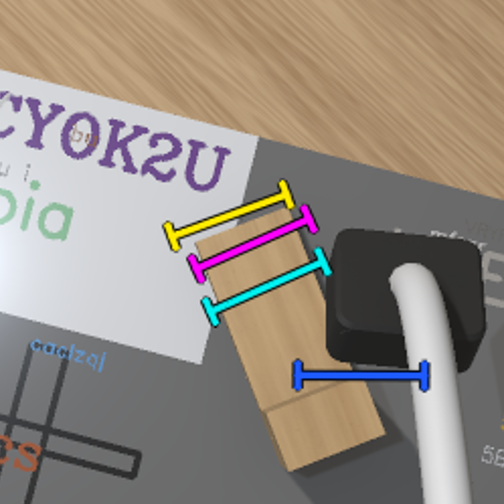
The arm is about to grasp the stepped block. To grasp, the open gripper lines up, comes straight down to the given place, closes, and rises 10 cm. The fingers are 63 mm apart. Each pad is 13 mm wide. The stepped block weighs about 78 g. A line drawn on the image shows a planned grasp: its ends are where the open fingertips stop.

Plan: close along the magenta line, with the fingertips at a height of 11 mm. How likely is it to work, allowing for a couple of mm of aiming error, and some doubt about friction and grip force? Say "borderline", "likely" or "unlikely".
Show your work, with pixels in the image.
Open fingertips: (196, 268) and (309, 219)
Way in: clear.
The fingers overlap it by 3 mm from their tips.
Width at the pads: 50 mm
Once gripped, the pads press on it head-on.
Weight: about 78 g
Center of mass: (297, 365), 65 mm horizontally from the middle of where it's gripped
The pads can hold that.
Answer: likely
